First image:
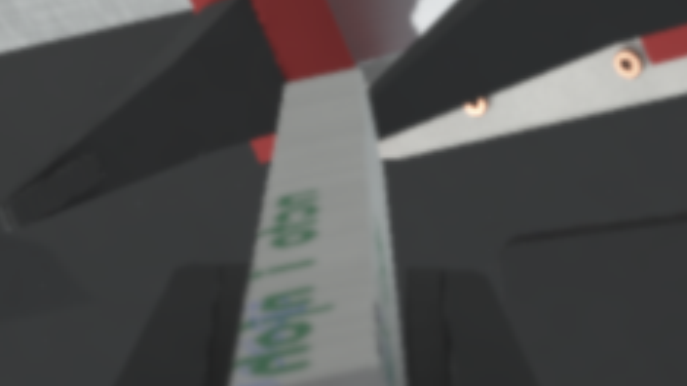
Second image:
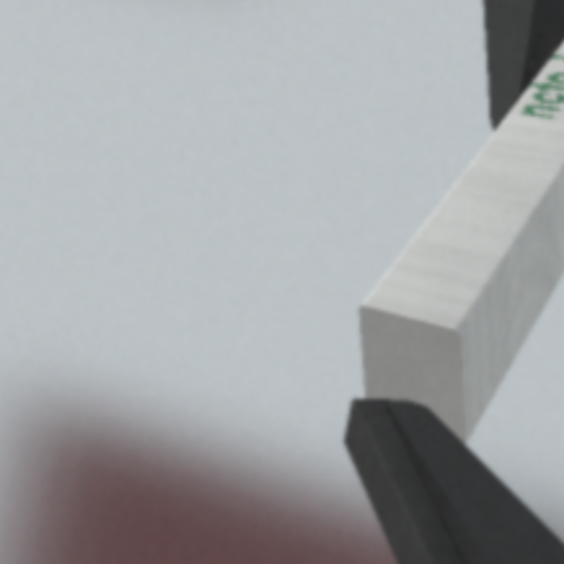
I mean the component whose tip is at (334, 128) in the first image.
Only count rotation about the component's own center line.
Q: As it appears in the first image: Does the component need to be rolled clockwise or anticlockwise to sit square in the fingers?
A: Clockwise

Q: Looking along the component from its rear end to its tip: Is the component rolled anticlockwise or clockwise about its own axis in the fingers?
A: Anticlockwise
